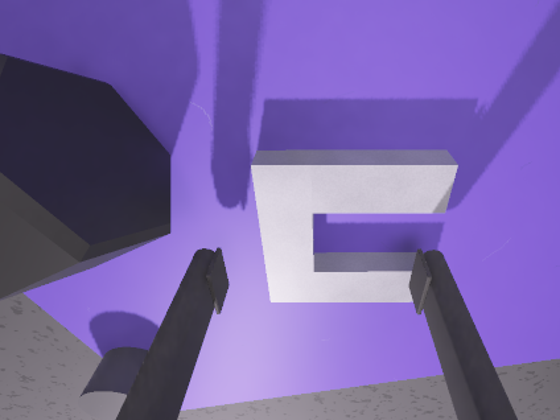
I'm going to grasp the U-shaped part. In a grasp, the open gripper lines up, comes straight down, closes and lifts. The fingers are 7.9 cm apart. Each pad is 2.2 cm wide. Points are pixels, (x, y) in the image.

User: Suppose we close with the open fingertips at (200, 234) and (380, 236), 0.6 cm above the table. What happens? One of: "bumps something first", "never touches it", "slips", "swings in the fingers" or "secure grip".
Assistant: secure grip
